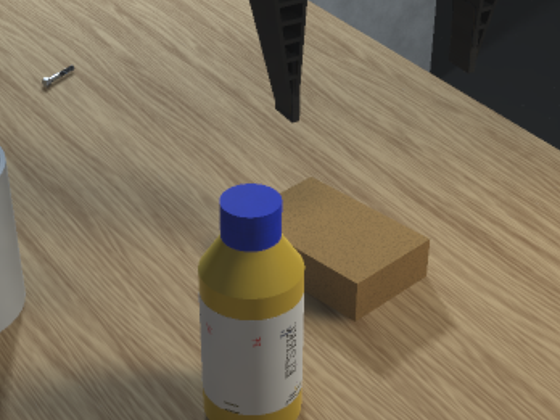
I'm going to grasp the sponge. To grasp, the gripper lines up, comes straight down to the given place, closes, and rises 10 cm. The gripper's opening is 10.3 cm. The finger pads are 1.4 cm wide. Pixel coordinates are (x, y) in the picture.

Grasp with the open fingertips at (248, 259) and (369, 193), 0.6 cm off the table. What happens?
It's held firmly, and lifts cleanly.
